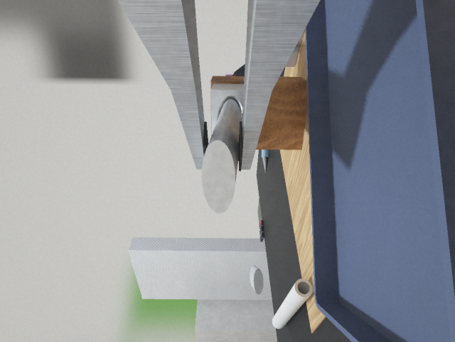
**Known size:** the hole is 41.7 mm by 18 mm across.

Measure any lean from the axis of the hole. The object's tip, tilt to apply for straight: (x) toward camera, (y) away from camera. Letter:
y
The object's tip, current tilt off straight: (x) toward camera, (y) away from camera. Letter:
x
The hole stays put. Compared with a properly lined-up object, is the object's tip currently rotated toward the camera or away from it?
The tip is rotated 2.9° toward the camera.
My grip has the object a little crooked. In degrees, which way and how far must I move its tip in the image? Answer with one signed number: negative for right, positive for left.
5.2°
